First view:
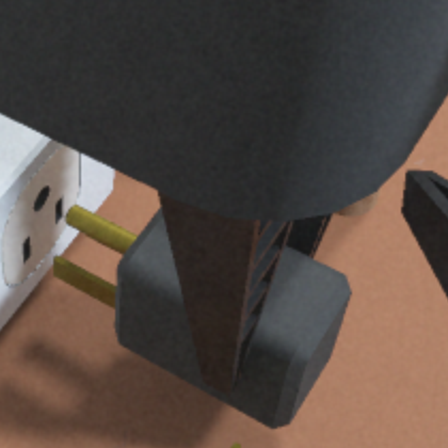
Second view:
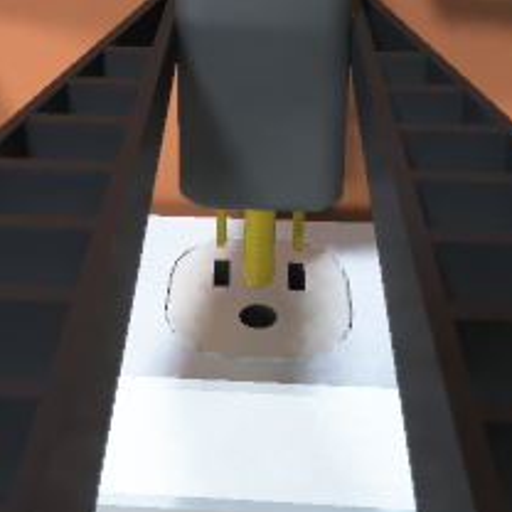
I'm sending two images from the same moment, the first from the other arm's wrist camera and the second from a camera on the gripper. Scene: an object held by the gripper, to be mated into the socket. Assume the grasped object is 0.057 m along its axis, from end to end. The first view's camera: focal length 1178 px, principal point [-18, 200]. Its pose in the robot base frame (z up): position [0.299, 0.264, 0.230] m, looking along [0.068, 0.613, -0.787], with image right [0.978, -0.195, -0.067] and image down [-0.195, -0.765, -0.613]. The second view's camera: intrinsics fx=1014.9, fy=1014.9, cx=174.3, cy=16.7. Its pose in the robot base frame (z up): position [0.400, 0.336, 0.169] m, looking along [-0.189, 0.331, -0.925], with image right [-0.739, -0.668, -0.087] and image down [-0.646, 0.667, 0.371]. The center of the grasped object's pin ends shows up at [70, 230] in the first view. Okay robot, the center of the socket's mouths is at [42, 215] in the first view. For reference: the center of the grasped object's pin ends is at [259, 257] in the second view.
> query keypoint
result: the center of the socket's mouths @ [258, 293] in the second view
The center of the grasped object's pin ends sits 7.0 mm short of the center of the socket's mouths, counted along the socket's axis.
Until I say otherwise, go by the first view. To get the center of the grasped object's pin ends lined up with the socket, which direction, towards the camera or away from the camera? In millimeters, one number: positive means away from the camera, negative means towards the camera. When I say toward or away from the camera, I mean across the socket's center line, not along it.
-0.1

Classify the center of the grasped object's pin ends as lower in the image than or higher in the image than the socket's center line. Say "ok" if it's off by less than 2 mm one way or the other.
ok

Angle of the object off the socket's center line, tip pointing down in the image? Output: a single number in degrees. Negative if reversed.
0

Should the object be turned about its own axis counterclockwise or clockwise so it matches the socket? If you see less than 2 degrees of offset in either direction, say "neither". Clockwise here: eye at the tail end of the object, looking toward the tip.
neither
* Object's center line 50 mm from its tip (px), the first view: [286, 342]
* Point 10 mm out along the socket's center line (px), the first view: [81, 236]
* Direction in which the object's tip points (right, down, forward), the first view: [-0.81, -0.43, 0.40]
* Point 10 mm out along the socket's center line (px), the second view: [259, 242]
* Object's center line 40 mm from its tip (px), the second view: [263, 31]
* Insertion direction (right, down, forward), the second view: [0.02, 0.93, 0.37]
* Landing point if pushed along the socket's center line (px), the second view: [258, 293]
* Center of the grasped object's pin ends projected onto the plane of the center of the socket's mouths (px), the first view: [42, 215]
